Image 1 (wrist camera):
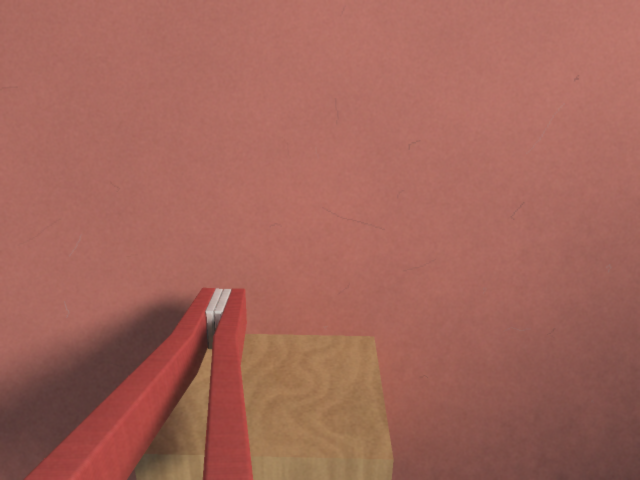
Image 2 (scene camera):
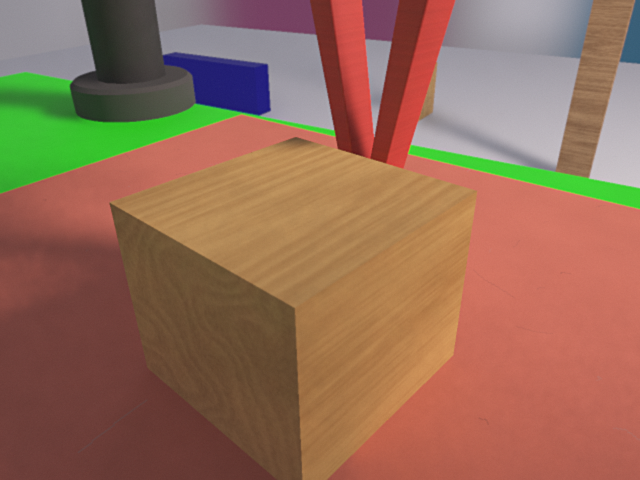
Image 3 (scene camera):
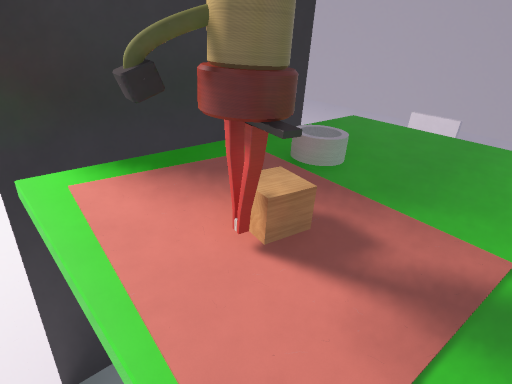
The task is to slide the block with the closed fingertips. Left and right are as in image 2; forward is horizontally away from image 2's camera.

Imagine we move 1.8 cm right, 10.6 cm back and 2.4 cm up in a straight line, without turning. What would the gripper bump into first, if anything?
The block
